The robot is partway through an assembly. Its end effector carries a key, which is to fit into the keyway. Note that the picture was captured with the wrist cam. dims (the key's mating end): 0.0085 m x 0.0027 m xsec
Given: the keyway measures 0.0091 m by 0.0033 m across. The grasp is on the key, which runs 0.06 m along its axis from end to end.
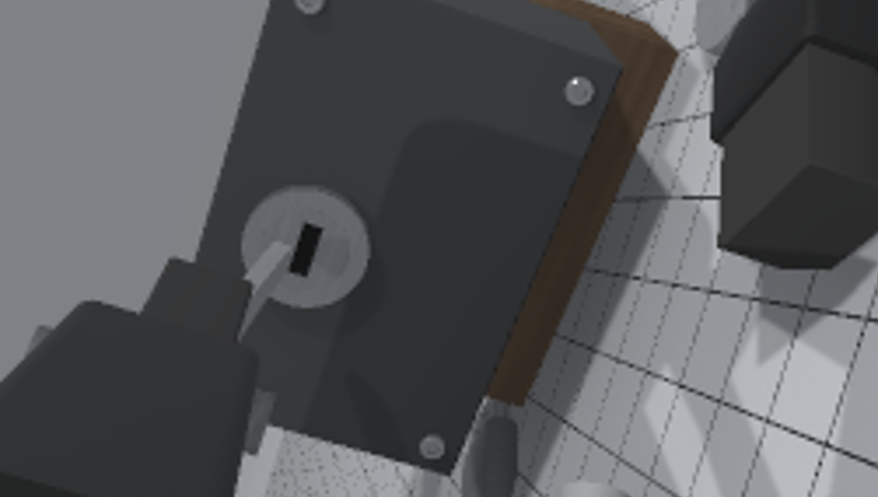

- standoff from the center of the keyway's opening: 7 mm
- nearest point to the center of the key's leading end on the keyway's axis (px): [302, 266]
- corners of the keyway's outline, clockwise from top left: [303, 221], [323, 228], [306, 277], [287, 271]
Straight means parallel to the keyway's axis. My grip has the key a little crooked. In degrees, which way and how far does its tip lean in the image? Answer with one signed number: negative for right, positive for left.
-13°
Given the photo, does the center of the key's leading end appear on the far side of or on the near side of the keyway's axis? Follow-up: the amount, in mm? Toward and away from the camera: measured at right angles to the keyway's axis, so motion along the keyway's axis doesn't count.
0 mm
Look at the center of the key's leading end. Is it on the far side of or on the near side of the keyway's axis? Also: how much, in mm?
0 mm
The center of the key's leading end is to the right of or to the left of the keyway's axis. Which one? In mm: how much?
left, 3 mm
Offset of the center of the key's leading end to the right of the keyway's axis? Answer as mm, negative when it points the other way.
-3
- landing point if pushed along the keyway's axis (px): [285, 243]
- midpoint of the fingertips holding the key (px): [162, 435]
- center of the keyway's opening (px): [305, 250]
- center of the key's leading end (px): [282, 259]
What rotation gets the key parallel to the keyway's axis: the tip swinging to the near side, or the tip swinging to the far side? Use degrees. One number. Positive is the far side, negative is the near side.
4
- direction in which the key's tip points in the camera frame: [0.22, -0.41, 0.88]
